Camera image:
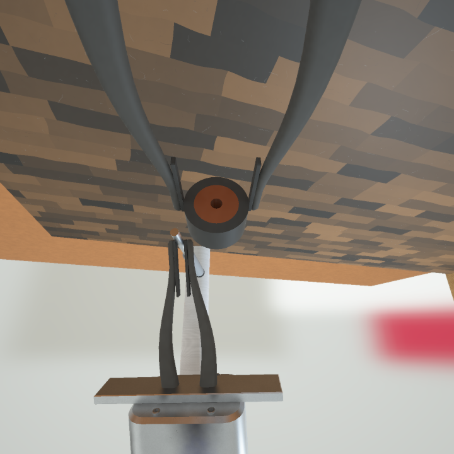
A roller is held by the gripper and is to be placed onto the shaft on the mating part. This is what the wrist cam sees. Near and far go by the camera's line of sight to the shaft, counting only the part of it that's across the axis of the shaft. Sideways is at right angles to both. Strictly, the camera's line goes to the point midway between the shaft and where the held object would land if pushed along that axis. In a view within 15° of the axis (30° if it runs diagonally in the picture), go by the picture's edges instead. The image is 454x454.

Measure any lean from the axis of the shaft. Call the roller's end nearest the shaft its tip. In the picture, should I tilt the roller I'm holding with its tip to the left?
No
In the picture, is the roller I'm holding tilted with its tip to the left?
Yes
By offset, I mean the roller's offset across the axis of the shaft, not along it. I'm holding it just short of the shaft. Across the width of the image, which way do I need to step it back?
To the left.
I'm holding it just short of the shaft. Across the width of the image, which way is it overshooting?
To the right.
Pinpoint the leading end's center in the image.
(216, 223)
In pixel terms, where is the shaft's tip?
(174, 232)
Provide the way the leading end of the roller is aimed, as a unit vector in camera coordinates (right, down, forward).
[-0.03, 0.45, 0.89]
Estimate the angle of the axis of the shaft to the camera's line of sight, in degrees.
30 degrees
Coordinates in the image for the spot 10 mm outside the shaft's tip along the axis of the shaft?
(169, 224)
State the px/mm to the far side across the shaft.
1.4
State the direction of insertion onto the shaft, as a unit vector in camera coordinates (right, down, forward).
[0.08, 0.44, 0.89]
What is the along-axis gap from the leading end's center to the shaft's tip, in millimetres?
9.3 mm
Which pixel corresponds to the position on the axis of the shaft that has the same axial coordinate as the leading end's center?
(170, 225)
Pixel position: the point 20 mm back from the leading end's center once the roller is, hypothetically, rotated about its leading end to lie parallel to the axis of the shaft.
(211, 205)
